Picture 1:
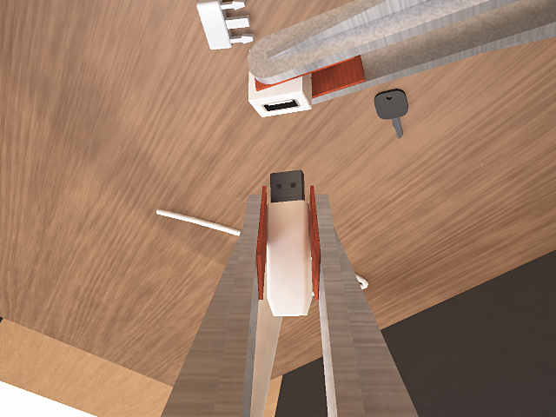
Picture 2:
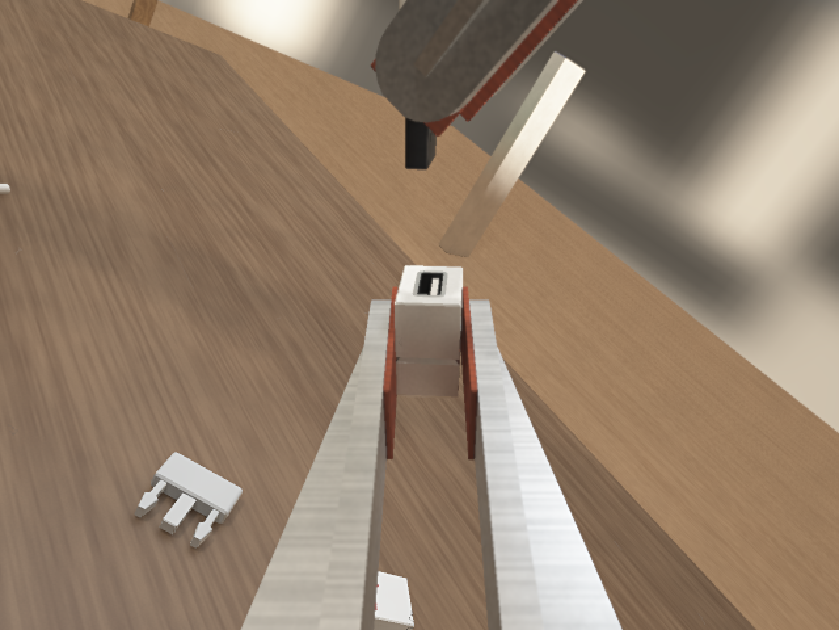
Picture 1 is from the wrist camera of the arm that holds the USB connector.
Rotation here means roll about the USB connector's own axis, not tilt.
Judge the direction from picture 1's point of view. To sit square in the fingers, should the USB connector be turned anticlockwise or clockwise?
clockwise
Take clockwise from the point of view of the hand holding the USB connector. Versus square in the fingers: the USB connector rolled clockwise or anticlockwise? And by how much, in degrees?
anticlockwise, 13°
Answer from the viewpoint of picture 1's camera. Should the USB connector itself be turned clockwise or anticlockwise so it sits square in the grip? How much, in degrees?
clockwise, 13°
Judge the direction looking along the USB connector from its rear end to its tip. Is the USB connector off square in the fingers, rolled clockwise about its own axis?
no
